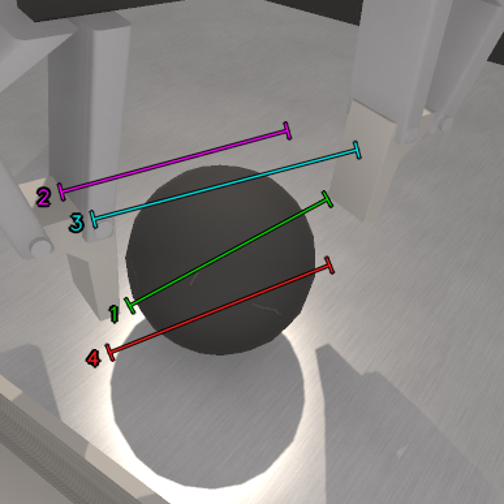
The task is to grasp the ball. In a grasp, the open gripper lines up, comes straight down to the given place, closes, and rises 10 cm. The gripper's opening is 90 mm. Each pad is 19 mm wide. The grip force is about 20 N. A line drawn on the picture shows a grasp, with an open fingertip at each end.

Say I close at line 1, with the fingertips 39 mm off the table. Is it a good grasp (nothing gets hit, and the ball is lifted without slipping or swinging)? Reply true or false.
true
